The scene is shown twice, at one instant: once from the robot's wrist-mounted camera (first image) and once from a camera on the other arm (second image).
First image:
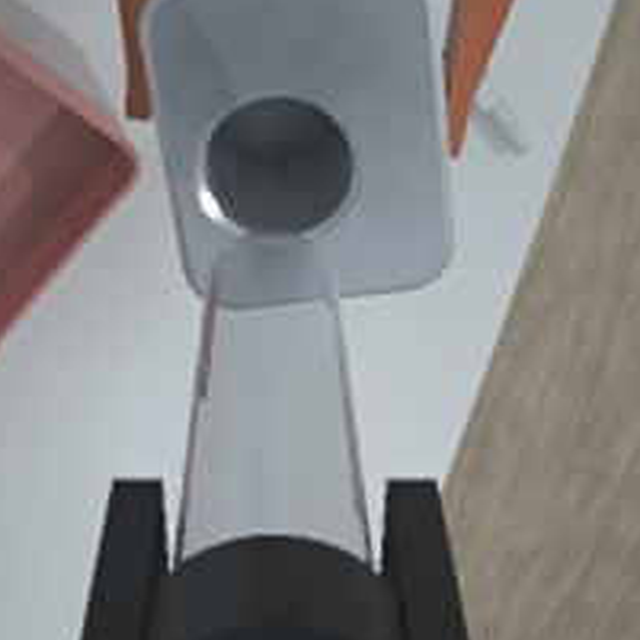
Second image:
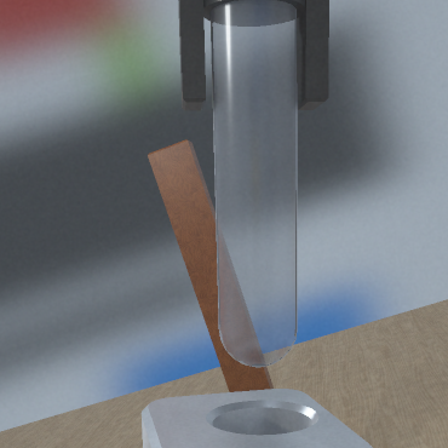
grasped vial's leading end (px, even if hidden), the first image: [272, 269]
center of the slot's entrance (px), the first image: [278, 170]
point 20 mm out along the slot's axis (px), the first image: [279, 216]
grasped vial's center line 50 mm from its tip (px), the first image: [272, 447]
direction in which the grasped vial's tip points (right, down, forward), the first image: [0.00, -0.60, 0.80]
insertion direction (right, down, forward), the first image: [0.00, -0.61, 0.80]
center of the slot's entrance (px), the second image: [262, 416]
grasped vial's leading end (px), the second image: [258, 365]
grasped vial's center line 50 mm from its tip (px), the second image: [255, 156]
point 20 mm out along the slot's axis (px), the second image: [261, 331]
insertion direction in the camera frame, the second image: [0.02, 0.98, 0.20]
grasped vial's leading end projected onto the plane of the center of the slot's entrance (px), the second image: [259, 400]
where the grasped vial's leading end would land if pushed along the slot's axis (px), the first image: [272, 247]
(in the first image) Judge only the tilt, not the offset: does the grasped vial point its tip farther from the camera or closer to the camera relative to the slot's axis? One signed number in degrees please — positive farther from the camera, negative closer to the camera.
0.3
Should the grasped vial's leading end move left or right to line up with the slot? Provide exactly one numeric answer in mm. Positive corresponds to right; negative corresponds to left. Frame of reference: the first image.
1.0
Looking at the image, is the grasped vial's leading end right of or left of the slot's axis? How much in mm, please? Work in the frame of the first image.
left, 1.0 mm
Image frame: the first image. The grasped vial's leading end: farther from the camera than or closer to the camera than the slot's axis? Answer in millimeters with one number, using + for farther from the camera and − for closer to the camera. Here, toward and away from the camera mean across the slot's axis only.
12.9
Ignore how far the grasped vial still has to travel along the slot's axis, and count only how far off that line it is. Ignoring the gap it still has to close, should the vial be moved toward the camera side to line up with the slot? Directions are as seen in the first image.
Yes
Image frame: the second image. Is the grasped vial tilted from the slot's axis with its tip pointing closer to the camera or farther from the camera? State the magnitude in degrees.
farther, 0.4 deg
